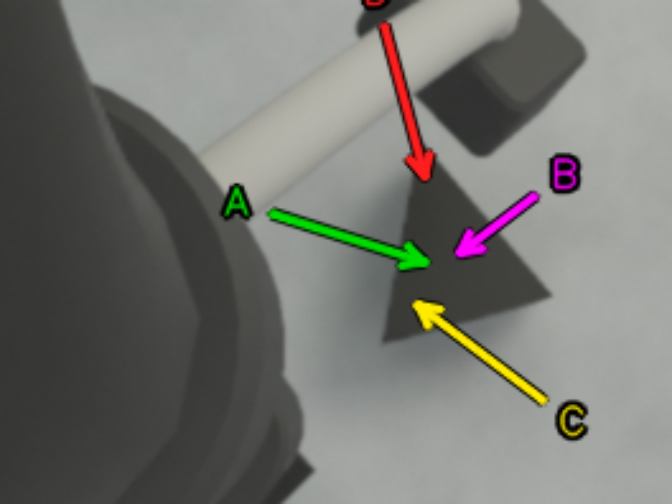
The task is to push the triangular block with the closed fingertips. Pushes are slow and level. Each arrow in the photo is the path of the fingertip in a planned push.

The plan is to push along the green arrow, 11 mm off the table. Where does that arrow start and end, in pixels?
From [272, 213] to [424, 262]

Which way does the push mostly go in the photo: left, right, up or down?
right

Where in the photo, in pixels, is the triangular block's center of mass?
[447, 265]

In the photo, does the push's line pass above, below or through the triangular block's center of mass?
Through it

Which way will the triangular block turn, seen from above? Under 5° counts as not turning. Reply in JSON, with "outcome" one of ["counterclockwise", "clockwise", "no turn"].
{"outcome": "no turn"}
